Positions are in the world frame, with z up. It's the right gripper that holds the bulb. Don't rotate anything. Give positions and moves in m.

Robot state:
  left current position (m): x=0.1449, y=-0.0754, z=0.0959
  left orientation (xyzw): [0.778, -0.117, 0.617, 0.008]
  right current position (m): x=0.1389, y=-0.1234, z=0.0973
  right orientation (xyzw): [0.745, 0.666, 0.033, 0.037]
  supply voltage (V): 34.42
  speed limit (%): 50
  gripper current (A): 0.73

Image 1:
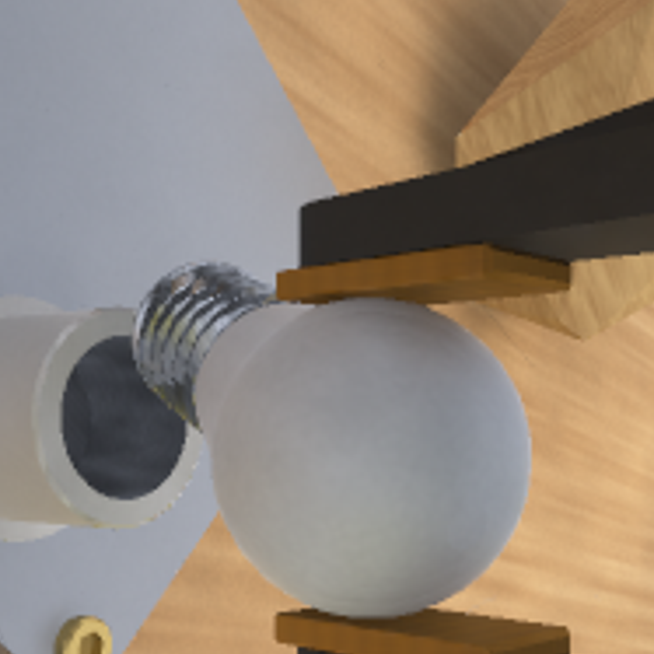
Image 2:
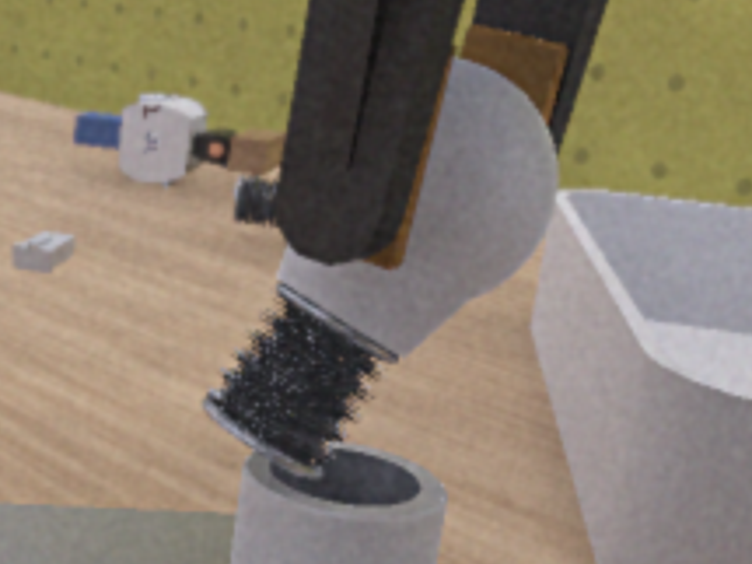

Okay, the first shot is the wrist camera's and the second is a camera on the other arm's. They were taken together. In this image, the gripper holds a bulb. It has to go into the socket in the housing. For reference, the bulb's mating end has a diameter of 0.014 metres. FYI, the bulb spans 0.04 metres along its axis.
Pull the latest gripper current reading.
0.73 A
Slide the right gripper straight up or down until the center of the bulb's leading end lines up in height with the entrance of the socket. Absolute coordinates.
x=0.1389, y=-0.1234, z=0.0937
